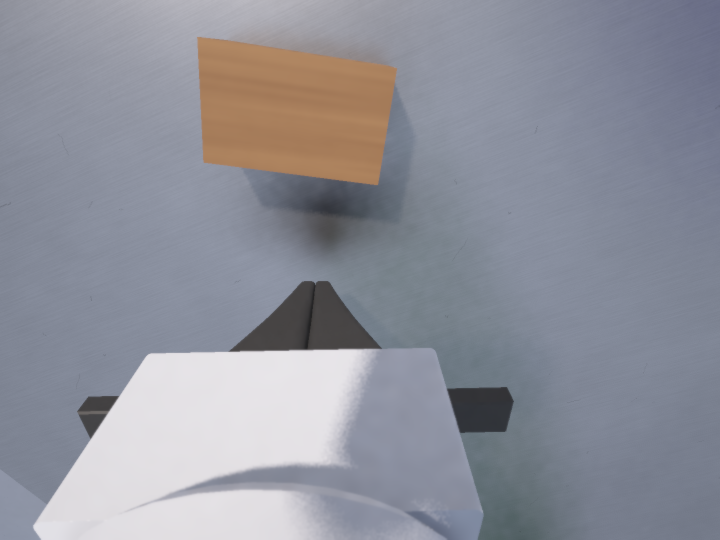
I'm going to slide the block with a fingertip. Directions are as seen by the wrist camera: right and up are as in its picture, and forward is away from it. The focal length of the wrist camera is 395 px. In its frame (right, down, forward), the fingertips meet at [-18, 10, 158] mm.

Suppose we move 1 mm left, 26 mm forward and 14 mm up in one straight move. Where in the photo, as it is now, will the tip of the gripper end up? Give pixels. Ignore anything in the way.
[320, 261]

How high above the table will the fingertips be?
-6 mm

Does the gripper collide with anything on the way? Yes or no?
Yes

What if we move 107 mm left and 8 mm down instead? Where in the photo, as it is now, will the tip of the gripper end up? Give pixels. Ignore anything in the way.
[50, 315]

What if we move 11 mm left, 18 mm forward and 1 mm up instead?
[296, 290]

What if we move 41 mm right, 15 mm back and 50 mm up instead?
[424, 161]

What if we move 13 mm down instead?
[316, 326]

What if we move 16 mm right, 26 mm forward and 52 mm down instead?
[356, 402]

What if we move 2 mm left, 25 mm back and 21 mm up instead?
[301, 238]
